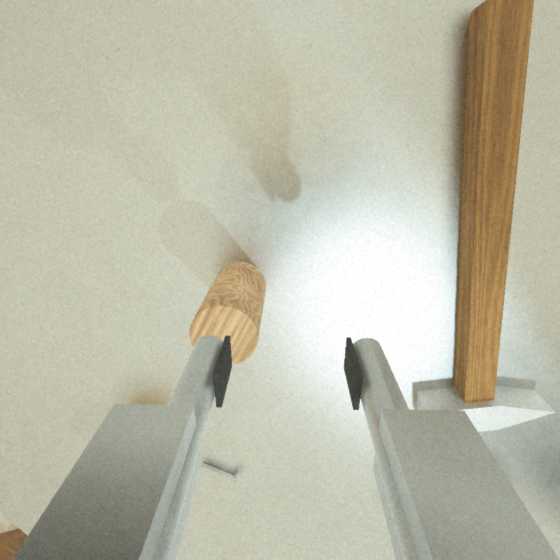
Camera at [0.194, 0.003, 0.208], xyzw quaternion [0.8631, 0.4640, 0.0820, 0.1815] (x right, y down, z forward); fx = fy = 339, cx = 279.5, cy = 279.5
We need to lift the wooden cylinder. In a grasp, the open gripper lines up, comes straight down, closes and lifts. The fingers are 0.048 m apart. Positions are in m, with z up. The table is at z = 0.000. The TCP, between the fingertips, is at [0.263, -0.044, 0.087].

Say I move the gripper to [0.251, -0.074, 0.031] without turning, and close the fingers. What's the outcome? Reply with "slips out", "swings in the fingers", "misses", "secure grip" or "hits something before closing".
secure grip

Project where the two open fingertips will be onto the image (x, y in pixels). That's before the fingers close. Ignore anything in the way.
[193, 303] and [275, 304]

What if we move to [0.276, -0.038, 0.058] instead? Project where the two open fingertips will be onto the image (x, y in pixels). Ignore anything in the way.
[264, 329] and [359, 331]

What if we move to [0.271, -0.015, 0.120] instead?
[302, 385] and [451, 387]

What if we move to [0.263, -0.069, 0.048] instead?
[206, 330] and [293, 331]

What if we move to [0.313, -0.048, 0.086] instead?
[287, 425] and [389, 427]

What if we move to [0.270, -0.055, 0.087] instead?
[219, 373] and [328, 374]

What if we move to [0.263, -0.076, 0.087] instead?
[174, 383] and [281, 384]

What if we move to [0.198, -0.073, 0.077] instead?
[85, 256] and [200, 257]

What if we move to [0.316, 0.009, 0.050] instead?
[379, 335] and [469, 336]
